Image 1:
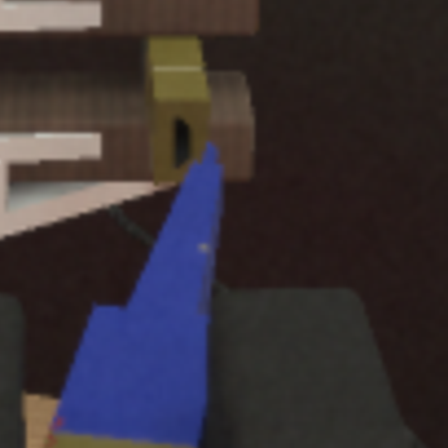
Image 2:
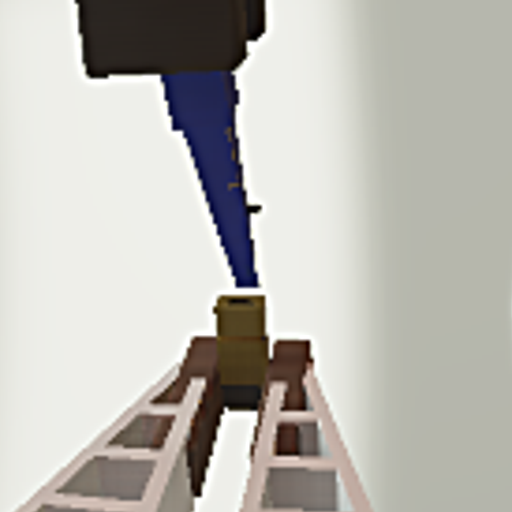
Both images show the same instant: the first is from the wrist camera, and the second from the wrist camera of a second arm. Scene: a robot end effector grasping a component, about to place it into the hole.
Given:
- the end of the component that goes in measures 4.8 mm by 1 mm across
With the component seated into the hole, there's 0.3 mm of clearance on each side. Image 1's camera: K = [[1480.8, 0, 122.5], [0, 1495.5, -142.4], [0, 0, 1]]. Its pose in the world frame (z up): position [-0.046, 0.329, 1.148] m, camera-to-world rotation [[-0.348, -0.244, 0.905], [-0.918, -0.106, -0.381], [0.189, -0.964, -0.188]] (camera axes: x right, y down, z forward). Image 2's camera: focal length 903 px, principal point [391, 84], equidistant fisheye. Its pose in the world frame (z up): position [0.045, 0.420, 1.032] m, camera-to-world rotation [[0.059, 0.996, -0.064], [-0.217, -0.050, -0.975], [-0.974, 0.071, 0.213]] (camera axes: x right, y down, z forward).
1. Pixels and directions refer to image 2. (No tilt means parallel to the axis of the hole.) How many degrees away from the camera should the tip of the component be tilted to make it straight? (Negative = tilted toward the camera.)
-10°
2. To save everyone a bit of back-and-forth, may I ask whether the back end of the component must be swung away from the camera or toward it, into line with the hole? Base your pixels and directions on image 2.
Away
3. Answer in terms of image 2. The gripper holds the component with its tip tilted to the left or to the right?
The tip is tilted to the right.
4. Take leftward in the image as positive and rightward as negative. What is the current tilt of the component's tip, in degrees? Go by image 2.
-8°
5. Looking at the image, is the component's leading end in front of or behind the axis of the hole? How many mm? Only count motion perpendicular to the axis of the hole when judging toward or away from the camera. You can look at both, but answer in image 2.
behind, 2.5 mm
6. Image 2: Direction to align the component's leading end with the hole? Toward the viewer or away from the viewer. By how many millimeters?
toward, 2.5 mm
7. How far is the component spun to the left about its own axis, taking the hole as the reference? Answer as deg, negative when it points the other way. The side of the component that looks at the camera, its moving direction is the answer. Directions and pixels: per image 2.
0
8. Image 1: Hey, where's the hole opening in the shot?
[181, 143]
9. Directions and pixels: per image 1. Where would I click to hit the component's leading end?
[212, 165]
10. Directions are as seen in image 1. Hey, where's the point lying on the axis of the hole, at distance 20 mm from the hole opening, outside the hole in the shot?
[199, 264]
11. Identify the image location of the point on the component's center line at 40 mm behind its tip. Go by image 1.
[150, 402]
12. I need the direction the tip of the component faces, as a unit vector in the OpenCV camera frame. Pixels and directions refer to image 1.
[0.17, -0.21, 0.96]
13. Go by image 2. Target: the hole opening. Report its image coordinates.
[239, 301]
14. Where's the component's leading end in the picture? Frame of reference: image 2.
[248, 286]
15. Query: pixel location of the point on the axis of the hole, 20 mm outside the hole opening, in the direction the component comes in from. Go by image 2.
[232, 202]
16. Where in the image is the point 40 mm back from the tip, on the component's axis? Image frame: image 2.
[203, 97]
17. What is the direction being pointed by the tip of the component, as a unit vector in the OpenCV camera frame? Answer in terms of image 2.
[0.11, 0.89, 0.44]
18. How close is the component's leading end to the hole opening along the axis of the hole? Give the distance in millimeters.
1.8 mm
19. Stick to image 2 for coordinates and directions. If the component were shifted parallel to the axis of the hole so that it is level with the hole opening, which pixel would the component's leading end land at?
[249, 294]
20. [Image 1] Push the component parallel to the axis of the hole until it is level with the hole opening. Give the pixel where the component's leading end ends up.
[211, 155]
